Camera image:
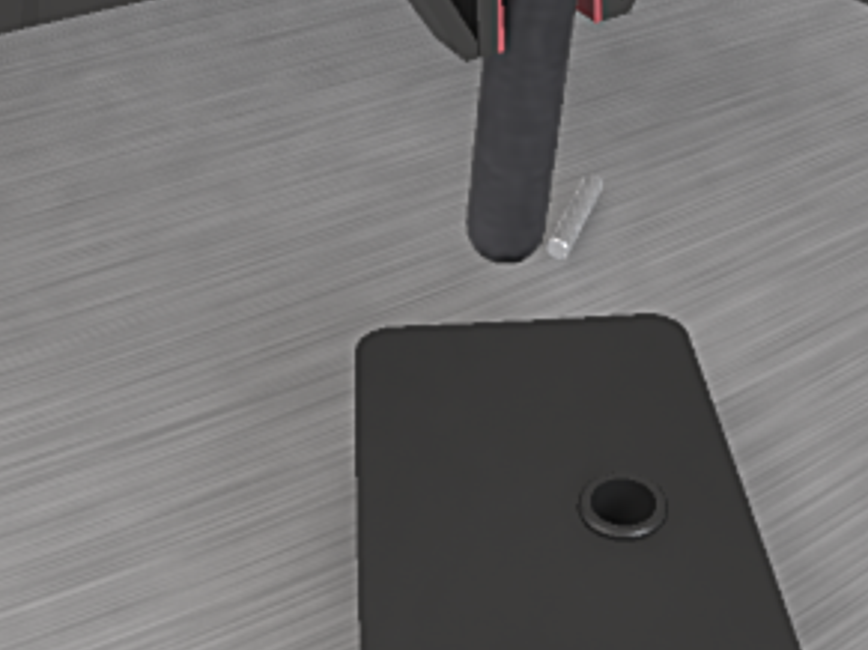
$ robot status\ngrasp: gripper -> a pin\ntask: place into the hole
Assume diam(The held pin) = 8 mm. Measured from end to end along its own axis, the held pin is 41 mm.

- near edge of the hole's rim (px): [623, 526]
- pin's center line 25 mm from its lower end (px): [529, 30]
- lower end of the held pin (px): [502, 257]
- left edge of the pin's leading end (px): [484, 254]
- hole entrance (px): [623, 501]
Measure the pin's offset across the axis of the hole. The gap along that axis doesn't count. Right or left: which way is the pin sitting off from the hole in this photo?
left
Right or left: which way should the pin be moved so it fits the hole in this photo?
right
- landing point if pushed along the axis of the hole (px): [498, 541]
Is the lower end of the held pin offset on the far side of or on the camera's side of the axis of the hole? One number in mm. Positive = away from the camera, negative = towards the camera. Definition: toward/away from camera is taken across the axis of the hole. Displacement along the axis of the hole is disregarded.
-8.1
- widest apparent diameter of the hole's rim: 67 px
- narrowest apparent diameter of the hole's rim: 47 px
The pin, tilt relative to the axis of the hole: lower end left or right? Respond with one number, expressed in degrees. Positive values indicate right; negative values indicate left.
-5
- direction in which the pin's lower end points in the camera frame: [-0.11, 0.90, 0.42]
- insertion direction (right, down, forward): [-0.03, 0.89, 0.45]
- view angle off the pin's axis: 56°
